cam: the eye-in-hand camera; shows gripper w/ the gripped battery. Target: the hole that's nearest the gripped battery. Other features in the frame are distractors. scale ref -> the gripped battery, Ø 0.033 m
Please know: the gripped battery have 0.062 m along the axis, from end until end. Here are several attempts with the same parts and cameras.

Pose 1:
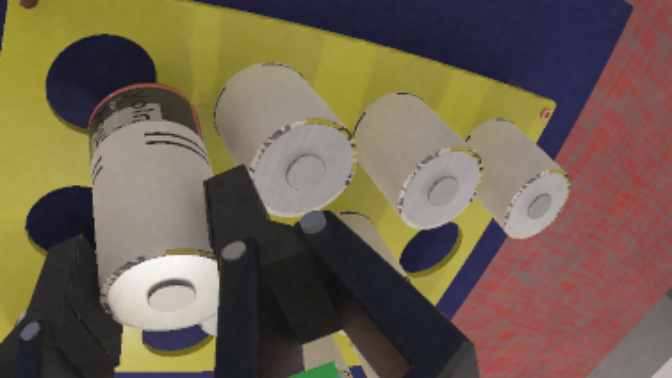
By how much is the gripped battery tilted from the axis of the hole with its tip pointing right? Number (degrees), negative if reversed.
+6
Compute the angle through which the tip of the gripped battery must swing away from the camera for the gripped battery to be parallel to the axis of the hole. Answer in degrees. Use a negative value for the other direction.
+9
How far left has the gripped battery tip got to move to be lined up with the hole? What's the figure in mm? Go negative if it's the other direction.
+8.3
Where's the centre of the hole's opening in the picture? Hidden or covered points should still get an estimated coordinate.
(102, 86)
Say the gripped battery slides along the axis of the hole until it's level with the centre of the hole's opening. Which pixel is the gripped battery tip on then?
(140, 118)

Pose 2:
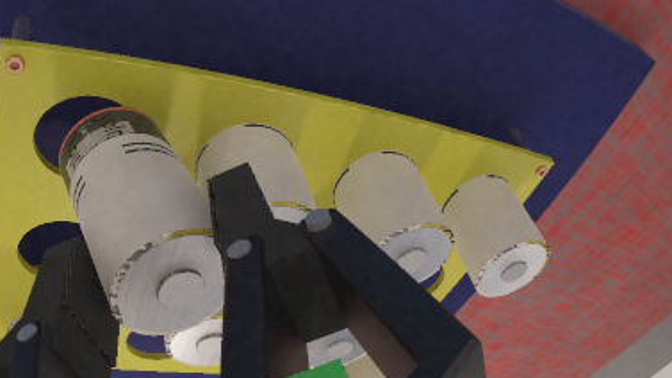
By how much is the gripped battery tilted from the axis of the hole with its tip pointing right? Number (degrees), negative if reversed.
-12
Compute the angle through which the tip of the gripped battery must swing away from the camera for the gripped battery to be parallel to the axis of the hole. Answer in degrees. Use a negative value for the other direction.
-8
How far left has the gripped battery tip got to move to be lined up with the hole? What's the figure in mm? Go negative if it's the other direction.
+7.3
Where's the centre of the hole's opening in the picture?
(87, 140)
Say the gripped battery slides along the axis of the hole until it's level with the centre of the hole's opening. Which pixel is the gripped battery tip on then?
(110, 146)

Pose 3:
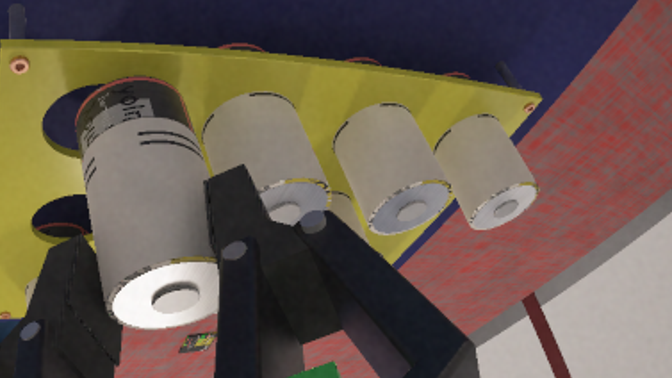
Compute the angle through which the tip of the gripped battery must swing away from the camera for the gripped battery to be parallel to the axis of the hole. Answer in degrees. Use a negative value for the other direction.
-3
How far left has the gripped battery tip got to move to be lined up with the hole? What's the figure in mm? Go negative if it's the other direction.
+10.8
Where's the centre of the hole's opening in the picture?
(95, 123)
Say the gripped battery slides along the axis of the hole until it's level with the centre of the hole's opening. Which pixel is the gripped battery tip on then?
(127, 102)

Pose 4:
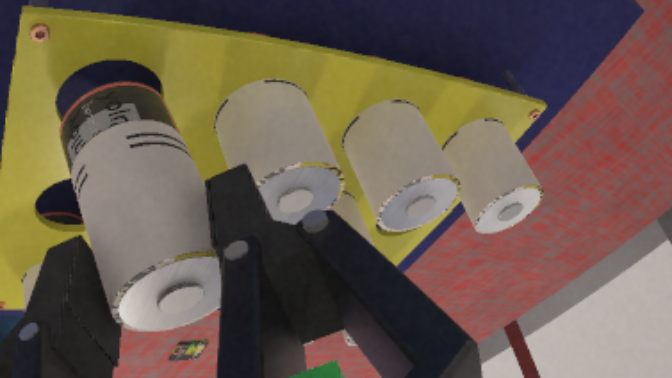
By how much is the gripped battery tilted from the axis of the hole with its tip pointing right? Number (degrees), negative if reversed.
-7
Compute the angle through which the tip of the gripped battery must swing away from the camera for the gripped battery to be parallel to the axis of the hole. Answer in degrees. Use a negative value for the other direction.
-2
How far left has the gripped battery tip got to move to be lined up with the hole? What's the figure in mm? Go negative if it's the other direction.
0.0
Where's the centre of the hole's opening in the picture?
(109, 101)
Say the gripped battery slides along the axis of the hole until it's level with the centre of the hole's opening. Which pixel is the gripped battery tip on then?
(110, 101)

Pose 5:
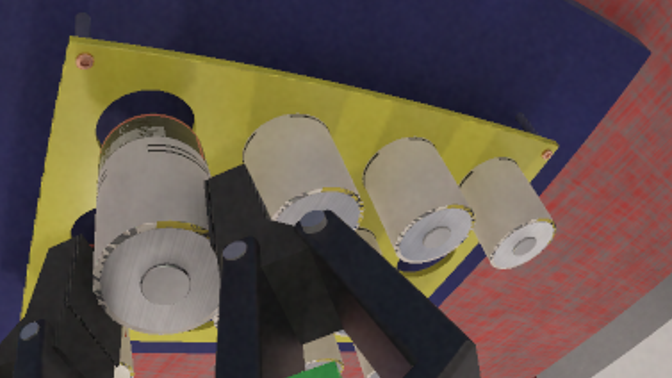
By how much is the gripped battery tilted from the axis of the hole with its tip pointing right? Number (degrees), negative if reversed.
+2
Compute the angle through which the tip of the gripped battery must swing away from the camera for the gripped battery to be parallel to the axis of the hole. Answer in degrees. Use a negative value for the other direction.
-17
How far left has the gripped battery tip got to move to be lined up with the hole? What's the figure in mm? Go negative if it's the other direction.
0.0
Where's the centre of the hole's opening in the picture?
(146, 130)
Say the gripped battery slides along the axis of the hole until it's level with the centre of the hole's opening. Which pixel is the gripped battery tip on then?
(146, 130)

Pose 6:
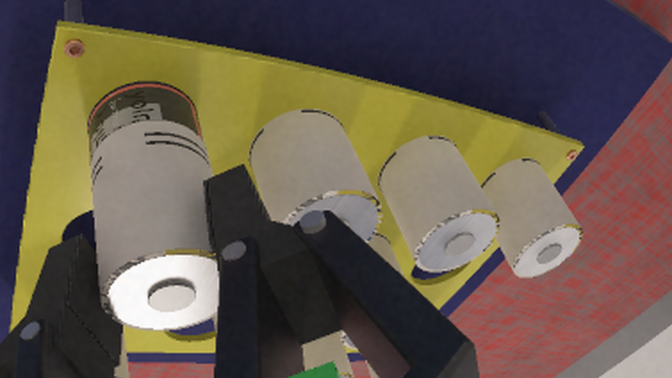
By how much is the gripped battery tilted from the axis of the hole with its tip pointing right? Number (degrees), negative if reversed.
0
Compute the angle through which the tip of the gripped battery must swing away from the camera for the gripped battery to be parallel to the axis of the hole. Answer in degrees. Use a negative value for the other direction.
0
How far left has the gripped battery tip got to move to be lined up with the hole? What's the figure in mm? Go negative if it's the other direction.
0.0
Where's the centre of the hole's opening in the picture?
(143, 126)
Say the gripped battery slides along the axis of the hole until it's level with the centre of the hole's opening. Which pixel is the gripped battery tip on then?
(143, 126)

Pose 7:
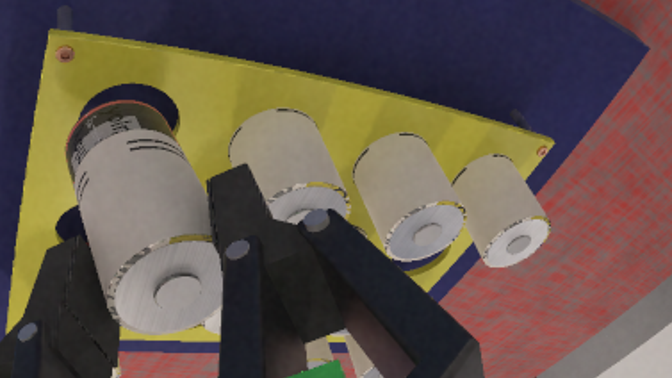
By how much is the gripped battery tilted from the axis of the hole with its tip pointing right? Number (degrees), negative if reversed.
-9
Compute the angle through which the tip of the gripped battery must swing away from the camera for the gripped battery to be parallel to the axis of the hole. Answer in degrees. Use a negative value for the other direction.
-7
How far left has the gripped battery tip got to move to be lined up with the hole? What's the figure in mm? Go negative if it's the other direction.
-4.2
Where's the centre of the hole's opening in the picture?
(129, 125)
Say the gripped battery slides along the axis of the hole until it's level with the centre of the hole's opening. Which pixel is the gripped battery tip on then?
(115, 118)

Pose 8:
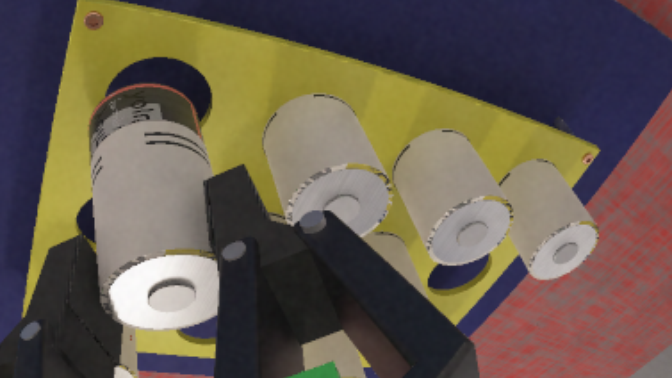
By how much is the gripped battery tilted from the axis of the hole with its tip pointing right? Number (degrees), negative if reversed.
-3
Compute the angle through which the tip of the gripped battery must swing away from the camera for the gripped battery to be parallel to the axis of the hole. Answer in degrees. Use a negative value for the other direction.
+5
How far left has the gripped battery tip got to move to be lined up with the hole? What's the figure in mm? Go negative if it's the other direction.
-5.3
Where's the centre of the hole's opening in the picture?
(158, 104)
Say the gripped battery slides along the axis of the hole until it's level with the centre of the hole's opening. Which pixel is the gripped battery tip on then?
(142, 111)
